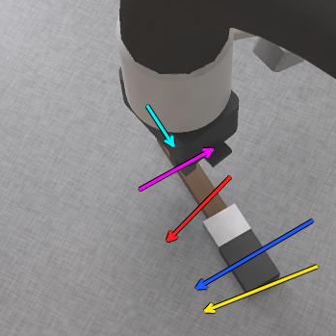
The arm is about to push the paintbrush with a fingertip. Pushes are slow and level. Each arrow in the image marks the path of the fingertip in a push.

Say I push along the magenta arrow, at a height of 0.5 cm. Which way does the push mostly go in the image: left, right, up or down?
right

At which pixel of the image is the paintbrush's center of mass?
(217, 213)

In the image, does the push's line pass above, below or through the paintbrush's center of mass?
Above it

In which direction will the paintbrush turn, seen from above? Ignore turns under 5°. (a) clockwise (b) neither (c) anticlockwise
a
